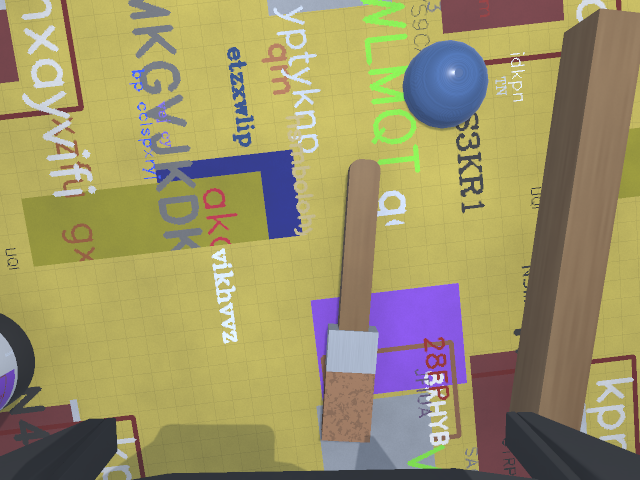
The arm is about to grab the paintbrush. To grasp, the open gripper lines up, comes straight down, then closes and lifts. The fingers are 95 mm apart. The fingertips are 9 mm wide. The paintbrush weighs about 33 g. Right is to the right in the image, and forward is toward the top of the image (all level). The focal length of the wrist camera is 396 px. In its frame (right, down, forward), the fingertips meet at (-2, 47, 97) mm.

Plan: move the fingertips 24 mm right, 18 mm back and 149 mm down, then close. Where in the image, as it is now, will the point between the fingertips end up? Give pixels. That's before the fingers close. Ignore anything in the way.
(350, 321)

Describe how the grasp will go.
It's held firmly, and lifts cleanly.

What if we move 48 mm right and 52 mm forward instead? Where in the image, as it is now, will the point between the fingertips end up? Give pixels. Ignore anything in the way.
(516, 217)

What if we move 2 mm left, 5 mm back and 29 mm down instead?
(305, 395)
